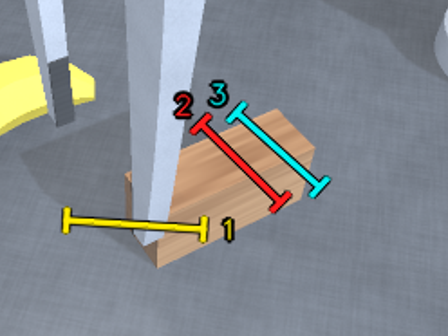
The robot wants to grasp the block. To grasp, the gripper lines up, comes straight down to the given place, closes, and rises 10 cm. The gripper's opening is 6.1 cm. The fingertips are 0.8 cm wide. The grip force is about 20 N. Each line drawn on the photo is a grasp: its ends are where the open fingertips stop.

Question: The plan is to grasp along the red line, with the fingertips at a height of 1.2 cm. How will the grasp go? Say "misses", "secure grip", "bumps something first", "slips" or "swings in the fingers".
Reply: secure grip
